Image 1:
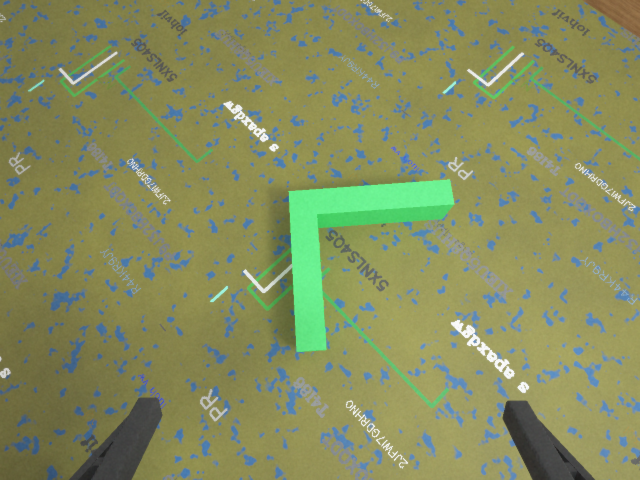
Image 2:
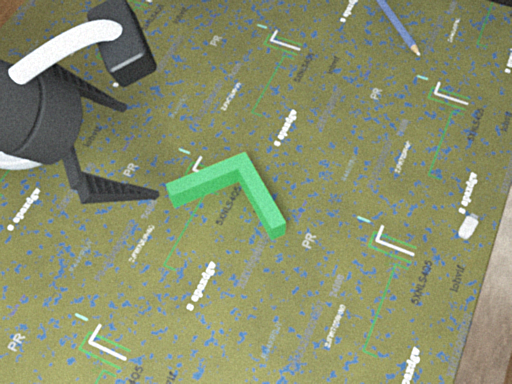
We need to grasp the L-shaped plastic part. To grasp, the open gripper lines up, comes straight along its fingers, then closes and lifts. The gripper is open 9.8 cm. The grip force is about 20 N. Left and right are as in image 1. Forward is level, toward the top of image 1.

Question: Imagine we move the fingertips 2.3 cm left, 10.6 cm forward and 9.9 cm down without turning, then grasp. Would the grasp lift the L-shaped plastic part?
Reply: No

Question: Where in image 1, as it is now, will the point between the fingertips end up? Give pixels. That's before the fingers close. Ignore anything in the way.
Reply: (291, 199)

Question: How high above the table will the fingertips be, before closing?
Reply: 2.4 cm

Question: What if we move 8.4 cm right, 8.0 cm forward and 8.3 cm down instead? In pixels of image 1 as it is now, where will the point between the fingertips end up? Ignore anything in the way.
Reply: (484, 229)

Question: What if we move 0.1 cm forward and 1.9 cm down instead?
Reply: (330, 397)

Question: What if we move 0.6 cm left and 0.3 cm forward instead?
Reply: (309, 398)

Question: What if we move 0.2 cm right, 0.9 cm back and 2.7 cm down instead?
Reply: (336, 424)

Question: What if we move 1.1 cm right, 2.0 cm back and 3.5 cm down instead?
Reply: (361, 455)

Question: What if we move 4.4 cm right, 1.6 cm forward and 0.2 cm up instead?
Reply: (479, 349)

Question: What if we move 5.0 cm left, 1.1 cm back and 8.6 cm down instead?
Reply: (229, 409)
